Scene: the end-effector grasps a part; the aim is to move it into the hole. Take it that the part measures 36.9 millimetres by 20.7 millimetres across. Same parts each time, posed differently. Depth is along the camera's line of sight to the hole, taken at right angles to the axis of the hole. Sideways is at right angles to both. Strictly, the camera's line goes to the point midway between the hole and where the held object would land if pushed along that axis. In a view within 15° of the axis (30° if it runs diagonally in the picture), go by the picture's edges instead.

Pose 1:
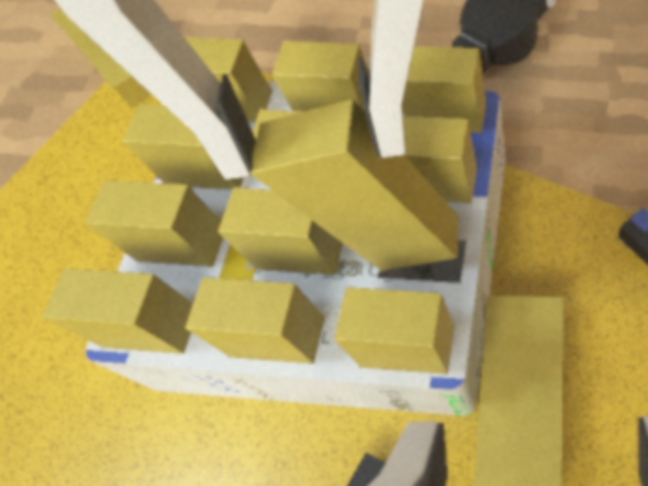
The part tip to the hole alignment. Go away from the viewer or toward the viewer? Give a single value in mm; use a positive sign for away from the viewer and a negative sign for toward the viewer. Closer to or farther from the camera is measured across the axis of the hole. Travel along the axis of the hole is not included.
-3.5
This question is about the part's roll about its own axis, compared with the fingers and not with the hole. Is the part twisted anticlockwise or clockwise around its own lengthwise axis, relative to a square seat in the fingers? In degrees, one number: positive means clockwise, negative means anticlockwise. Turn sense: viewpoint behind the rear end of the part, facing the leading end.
+10
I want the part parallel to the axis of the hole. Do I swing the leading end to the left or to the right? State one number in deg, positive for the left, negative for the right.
+16
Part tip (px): [419, 243]
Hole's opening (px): [422, 258]
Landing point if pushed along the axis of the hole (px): [423, 251]

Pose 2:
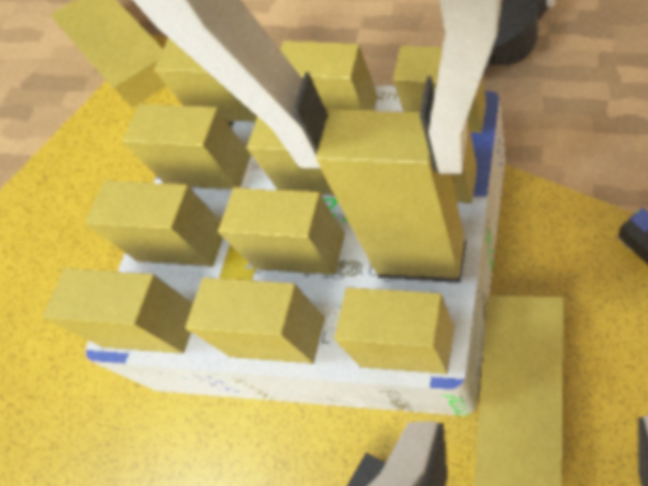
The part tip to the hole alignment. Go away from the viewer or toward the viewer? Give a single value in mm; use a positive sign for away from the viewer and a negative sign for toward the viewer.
+0.1
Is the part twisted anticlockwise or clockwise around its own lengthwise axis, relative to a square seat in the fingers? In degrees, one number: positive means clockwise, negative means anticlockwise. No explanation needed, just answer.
0
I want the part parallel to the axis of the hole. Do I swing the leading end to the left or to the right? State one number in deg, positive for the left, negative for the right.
-1
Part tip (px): [420, 255]
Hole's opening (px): [422, 258]
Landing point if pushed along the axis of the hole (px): [422, 259]

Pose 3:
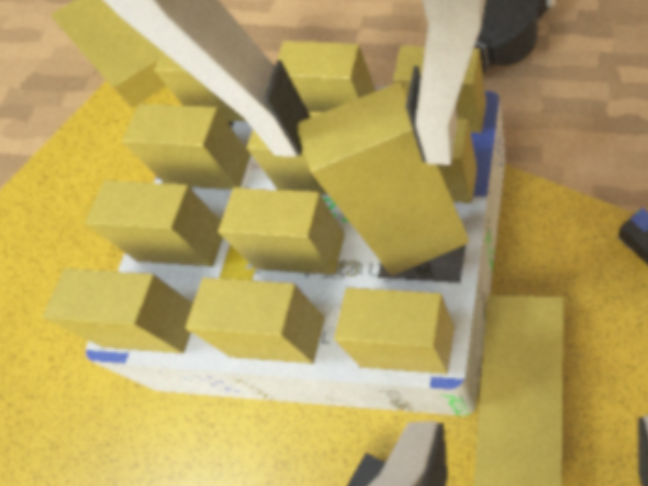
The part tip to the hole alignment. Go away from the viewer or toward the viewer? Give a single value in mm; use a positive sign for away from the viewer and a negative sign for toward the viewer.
-3.7
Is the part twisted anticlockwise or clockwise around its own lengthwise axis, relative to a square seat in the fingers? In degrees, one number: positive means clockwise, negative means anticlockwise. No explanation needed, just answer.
-28
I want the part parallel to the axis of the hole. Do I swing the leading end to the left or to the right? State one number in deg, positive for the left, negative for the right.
+5
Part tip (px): [423, 239]
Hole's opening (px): [422, 258]
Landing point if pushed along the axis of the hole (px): [427, 249]

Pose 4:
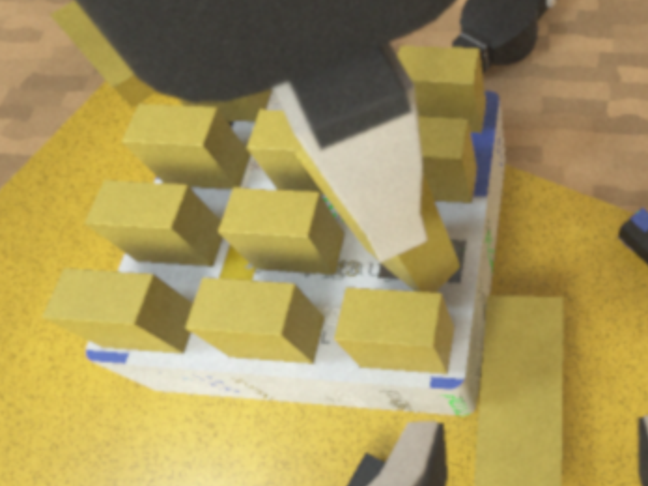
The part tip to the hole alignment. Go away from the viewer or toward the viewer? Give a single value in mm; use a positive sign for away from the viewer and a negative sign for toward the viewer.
+3.4
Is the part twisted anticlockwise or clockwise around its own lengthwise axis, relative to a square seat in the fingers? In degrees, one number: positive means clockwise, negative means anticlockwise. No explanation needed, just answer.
-22
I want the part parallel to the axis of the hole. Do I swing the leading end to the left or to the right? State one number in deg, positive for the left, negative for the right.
+2
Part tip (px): [412, 258]
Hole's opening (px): [422, 258]
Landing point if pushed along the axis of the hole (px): [417, 268]

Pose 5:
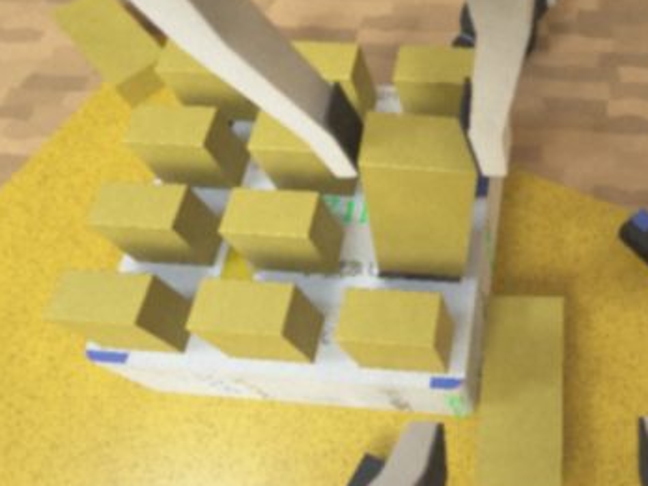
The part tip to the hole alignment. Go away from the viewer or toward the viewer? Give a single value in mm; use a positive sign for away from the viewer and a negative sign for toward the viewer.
+1.5
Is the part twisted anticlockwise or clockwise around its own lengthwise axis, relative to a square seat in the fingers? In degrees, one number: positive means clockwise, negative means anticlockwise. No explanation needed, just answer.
-4
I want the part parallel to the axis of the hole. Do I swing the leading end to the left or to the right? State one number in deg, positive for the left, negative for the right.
-8
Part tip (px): [423, 251]
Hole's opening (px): [422, 258]
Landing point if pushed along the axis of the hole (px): [426, 260]

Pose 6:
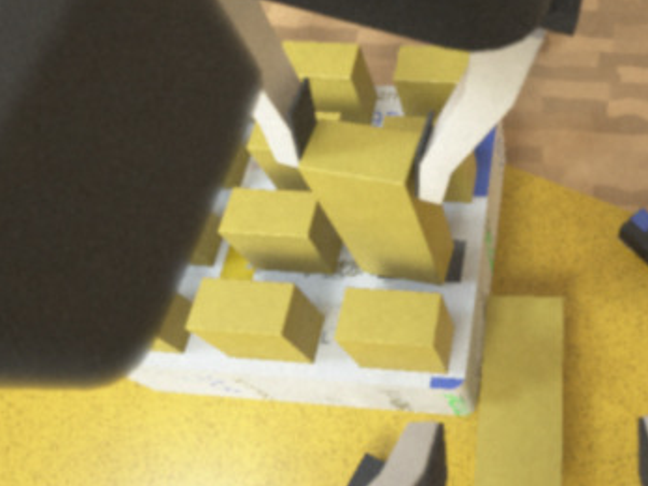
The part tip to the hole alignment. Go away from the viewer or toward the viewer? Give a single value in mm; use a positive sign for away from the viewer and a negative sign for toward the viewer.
-2.6
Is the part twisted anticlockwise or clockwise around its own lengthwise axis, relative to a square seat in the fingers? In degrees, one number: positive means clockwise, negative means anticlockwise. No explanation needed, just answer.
0
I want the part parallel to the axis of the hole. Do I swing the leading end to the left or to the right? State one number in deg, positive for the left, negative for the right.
0
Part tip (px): [409, 258]
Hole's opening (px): [422, 258]
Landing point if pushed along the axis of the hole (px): [409, 259]

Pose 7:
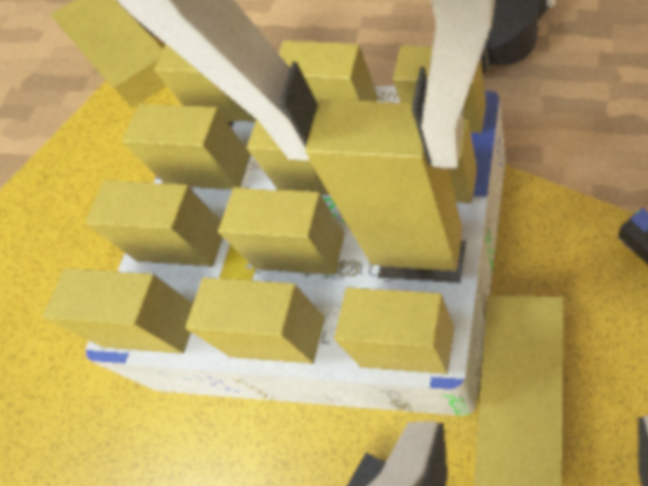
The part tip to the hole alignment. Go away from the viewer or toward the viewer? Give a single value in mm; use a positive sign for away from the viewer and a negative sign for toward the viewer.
0.0
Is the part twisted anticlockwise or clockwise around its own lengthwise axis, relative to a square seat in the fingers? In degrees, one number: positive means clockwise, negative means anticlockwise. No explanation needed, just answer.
0
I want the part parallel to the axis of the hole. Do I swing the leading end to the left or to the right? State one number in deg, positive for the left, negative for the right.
0
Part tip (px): [417, 246]
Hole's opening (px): [422, 258]
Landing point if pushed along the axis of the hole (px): [422, 258]

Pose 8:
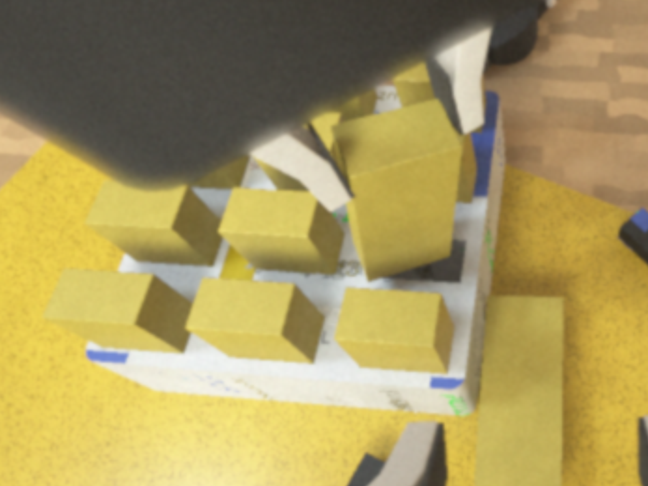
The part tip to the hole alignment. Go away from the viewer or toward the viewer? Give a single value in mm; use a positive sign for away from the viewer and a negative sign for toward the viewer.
-3.7
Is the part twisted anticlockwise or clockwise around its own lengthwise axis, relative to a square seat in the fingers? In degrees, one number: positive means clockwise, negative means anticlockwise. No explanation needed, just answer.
+11
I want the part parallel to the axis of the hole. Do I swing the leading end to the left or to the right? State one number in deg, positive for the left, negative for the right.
-9
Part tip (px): [401, 249]
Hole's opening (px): [422, 258]
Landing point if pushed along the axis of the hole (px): [406, 258]
